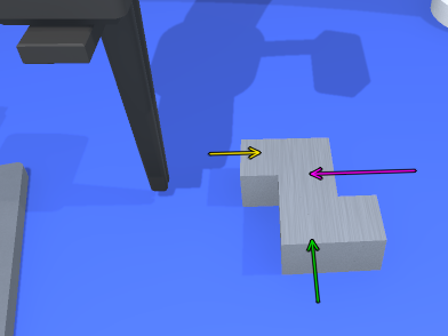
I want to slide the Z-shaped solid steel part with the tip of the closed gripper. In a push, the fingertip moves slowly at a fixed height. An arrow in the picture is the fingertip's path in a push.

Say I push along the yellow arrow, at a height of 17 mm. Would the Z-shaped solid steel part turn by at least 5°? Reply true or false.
true
